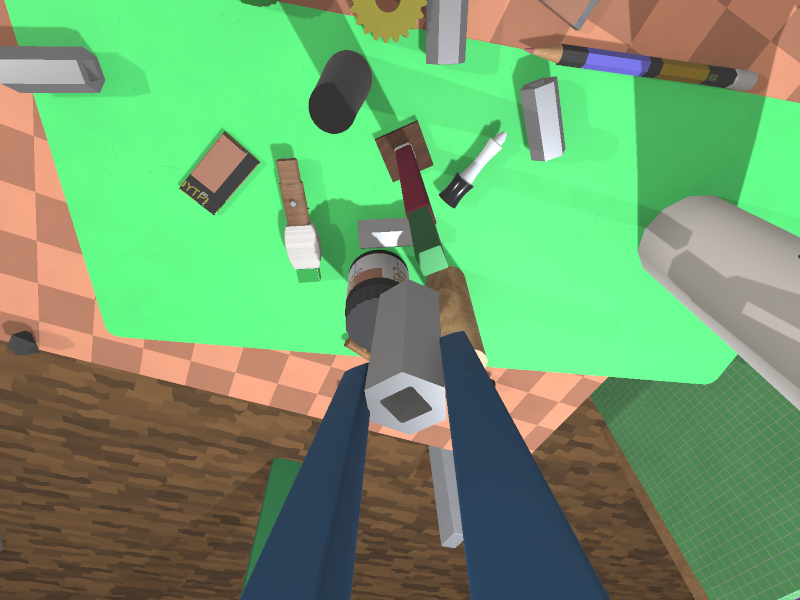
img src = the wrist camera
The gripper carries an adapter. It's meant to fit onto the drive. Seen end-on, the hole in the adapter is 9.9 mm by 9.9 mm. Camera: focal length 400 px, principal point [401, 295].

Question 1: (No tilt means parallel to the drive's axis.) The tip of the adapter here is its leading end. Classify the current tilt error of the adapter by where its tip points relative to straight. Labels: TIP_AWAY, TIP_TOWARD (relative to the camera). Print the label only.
TIP_AWAY
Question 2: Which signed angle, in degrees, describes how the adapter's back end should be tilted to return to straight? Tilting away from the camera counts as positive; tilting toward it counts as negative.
+2°
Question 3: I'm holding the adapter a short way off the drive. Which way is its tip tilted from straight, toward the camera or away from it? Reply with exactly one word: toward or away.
away
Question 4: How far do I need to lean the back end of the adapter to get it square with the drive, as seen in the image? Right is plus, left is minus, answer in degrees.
5°
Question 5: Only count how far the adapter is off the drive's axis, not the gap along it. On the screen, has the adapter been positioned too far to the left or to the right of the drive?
It has been positioned too far to the left.
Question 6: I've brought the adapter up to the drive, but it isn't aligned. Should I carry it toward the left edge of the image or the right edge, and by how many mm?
The right edge, 10 mm
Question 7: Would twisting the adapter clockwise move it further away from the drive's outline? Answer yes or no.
No
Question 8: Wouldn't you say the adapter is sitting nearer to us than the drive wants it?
No
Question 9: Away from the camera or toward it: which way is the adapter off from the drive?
away
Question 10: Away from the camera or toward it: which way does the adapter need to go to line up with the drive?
toward
